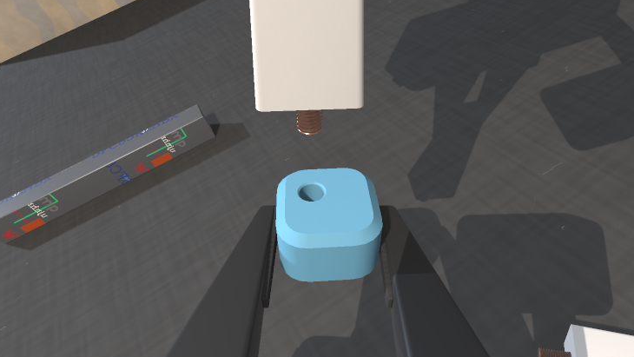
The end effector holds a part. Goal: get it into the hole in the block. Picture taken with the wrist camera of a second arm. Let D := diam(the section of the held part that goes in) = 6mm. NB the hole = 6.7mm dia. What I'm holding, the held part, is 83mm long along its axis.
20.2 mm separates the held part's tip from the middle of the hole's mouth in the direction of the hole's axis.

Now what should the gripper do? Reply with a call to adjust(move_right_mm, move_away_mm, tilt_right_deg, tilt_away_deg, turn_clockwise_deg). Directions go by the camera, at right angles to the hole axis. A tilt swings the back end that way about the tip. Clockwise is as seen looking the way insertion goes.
adjust(0.0, 0.1, 0, 0, 0)

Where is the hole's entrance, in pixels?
[311, 191]

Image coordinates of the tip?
[309, 128]

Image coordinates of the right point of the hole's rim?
[324, 191]

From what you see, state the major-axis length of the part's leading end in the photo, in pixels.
25 px

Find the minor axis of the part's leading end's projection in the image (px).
14 px

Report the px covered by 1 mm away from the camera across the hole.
2.6

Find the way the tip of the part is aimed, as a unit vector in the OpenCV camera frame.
[0.00, 0.76, 0.65]

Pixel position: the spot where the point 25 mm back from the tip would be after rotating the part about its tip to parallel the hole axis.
[306, 20]

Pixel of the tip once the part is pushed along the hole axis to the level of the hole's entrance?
[311, 191]

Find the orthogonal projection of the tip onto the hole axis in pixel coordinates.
[309, 128]
